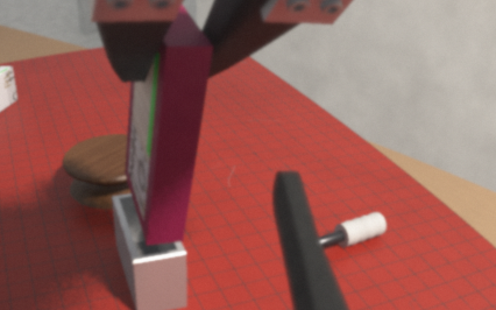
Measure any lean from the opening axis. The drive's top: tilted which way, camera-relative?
Toward the camera.
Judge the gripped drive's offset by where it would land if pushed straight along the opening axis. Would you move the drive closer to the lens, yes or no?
No
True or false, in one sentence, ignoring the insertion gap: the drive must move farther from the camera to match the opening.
True, it must move farther from the camera.
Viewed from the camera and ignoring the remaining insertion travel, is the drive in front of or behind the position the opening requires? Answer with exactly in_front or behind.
in_front
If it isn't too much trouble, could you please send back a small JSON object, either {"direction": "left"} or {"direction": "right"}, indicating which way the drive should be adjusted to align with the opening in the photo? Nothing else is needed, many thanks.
{"direction": "left"}
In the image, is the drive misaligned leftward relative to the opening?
No
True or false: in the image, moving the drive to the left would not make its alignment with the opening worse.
True
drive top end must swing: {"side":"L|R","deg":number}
{"side":"L","deg":7}
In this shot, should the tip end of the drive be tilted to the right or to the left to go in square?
It should be tilted to the right.
